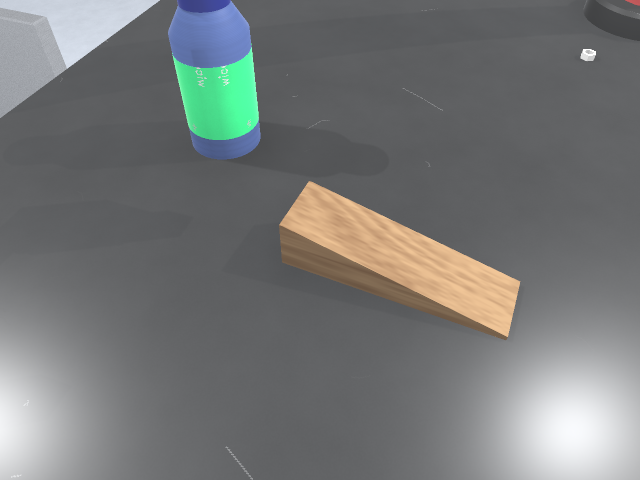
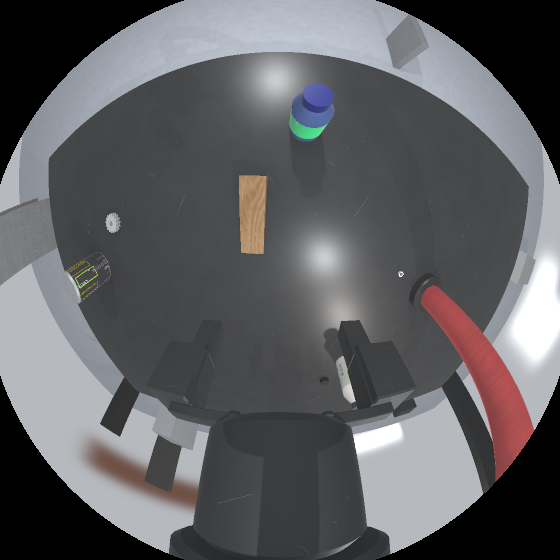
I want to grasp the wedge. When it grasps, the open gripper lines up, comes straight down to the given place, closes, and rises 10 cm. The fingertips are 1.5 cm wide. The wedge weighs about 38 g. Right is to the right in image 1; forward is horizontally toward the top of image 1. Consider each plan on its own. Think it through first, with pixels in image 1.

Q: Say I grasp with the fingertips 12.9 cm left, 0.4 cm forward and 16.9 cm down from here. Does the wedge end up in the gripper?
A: Open fingertips: (234, 286) and (295, 181)
Their height above the table: 0.7 cm
Way in: clear.
Between the pads: nothing. They close 0.6 cm to the side of it.
Answer: No.

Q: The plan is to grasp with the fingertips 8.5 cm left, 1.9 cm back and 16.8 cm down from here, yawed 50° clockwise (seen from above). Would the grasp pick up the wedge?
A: Open fingertips: (275, 283) and (424, 239)
Their height above the table: 0.8 cm
Way in: a finger hits the wedge at (432, 240).
Answer: No.

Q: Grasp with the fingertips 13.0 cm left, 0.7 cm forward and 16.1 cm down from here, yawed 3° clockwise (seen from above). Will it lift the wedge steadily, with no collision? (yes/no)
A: Open fingertips: (227, 269) and (297, 167)
Their height above the table: 1.4 cm
Way in: clear.
Between the pads: nothing. They close 0.9 cm to the side of it.
Answer: no
